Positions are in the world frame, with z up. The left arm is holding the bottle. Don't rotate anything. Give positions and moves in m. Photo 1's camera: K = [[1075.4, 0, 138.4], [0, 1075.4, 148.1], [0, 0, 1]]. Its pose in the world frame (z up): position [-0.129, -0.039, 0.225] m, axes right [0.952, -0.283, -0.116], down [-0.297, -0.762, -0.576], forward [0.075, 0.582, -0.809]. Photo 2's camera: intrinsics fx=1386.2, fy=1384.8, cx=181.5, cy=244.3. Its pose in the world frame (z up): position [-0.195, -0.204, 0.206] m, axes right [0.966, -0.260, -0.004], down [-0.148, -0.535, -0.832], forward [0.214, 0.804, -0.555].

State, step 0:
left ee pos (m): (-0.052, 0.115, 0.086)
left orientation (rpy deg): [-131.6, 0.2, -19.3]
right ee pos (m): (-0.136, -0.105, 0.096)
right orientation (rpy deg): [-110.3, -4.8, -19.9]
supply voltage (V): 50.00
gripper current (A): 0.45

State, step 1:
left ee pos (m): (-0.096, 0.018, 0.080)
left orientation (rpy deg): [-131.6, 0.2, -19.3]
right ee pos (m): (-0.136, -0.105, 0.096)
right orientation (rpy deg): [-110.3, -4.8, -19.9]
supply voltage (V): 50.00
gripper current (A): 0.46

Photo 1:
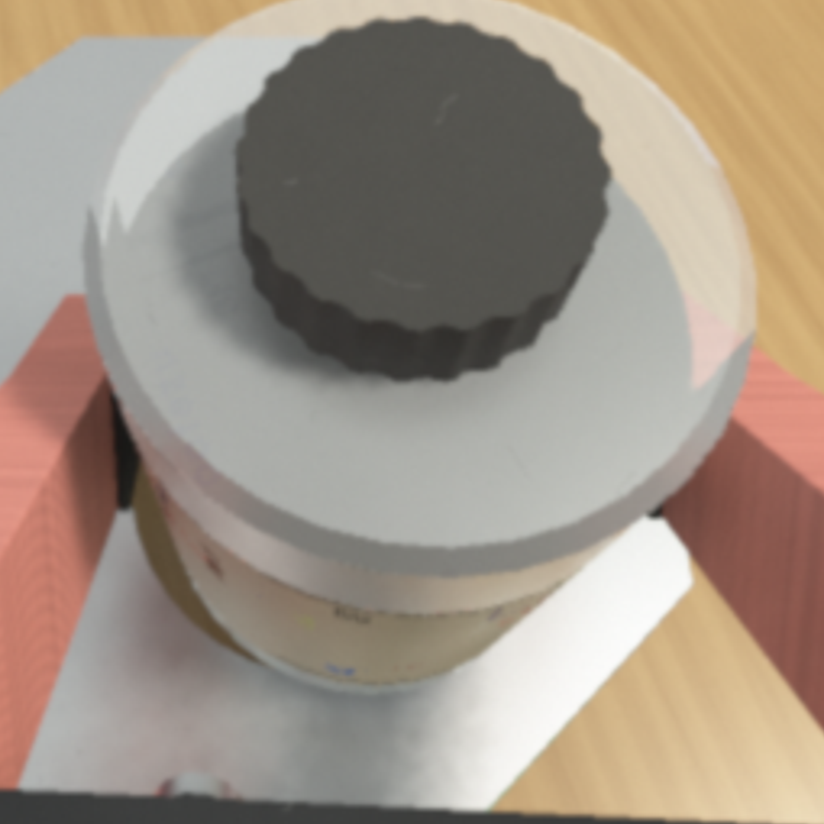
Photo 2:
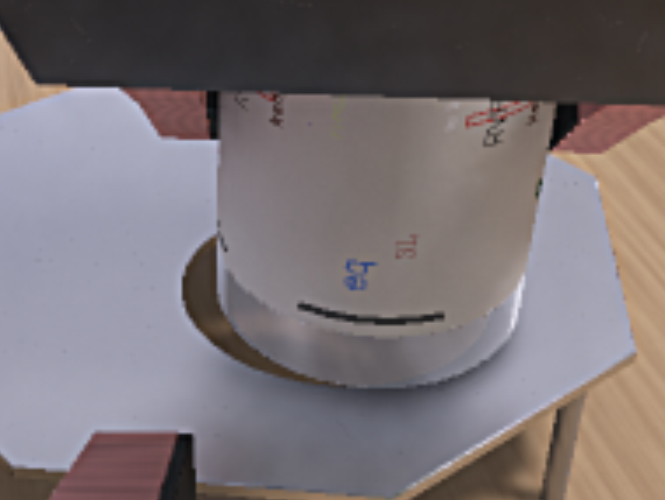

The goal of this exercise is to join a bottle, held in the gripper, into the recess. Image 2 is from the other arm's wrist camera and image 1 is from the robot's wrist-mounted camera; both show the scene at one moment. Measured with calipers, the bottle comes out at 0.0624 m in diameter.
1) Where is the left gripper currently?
(-0.096, 0.018, 0.080)
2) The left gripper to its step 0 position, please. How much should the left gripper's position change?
(0.044, 0.097, 0.006)
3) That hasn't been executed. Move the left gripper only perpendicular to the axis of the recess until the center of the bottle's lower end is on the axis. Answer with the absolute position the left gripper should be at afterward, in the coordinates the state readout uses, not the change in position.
(-0.101, 0.024, 0.080)
